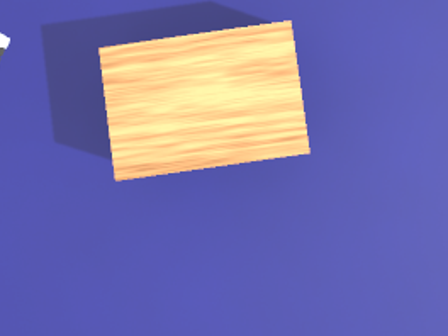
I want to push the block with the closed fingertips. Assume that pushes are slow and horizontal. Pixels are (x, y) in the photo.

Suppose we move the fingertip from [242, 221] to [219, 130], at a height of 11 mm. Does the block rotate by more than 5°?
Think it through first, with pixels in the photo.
In the photo, it goes mostly up.
The center of mass is at [209, 99].
The push's line passes through the center of mass.
Pushing up, through the center of mass, slides it with almost no turn.
Answer: No.
